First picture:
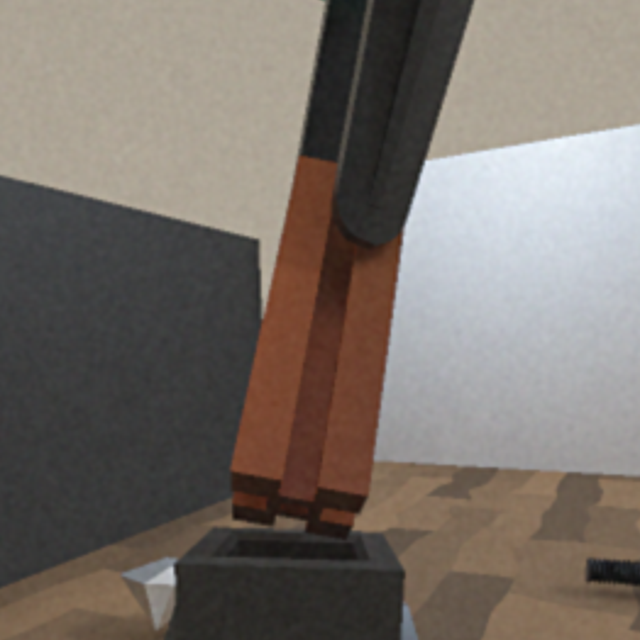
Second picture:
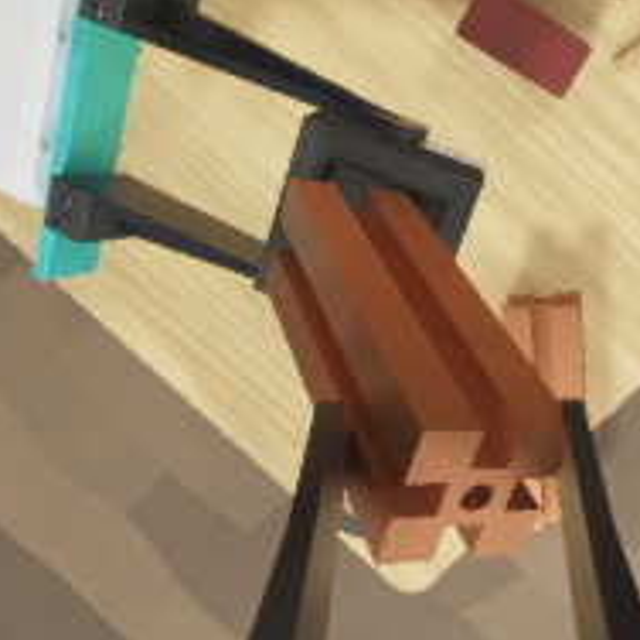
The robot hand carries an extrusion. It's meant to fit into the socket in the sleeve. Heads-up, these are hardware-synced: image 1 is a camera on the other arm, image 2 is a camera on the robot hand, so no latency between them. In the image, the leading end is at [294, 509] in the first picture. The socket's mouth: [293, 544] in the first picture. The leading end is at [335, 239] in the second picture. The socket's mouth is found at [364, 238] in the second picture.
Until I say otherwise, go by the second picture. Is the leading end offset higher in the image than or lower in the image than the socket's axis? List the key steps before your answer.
Leading end at [335, 239], socket at [364, 238]
Gap along the axis ≈ 9.7 mm
Pushed straight in, it lands at [342, 230]
Its miss has a component of 7.3 px up in the image
Scale that way ≈ 3.76 px/mm
Offset = 7.3 / 3.76 = 1.9 mm
Answer: higher
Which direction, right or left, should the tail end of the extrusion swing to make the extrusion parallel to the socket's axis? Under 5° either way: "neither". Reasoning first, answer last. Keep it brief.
Leading end at [335, 239]
50 mm back along its center line: [399, 356]
If it were straight, that would be at [287, 299]
The difference has a component of 102.8 px right
At about 4.89 px/mm, that's 102.8 / 4.89 = 21.0 mm
Its tail end leans asin(21.0 / 50) = 25° that way, so its leading end points left
Answer: left
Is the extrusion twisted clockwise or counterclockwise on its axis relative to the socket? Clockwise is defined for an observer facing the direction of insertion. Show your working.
Across its leading end, its midline runs from [276, 233] to [389, 244]
Matched to the socket, that would run from [278, 229] to [388, 248]
So it's rolled about 4° counterclockwise
Answer: counterclockwise
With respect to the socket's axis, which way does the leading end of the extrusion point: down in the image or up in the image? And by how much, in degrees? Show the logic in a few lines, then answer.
Leading end at [335, 239]
50 mm back along its center line: [399, 356]
If it were straight, that would be at [287, 299]
The difference has a component of 65.8 px down in the image
At about 4.68 px/mm, that's 65.8 / 4.68 = 14.1 mm
Its tail end leans asin(14.1 / 50) = 16° that way, so its leading end points up in the image
Answer: up, 16°
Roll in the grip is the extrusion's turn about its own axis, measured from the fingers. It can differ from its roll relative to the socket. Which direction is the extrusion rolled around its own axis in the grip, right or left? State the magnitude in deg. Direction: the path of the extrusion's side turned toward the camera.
right, 19°
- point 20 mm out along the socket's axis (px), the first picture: [295, 463]
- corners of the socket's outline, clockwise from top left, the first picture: [238, 532], [353, 535], [361, 559], [220, 555]
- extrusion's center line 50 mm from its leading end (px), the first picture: [324, 334]
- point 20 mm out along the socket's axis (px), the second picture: [351, 258]
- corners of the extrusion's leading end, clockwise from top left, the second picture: [289, 177], [405, 192], [375, 294], [264, 286]
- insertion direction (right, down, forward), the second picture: [0.06, -0.32, 0.94]
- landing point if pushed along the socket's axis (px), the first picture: [293, 549]
